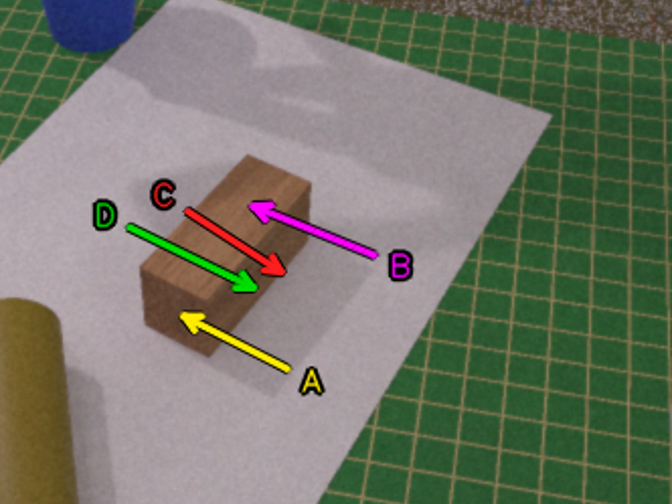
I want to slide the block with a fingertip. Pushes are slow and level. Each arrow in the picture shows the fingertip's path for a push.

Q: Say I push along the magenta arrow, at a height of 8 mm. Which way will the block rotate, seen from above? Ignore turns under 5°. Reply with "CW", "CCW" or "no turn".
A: CCW
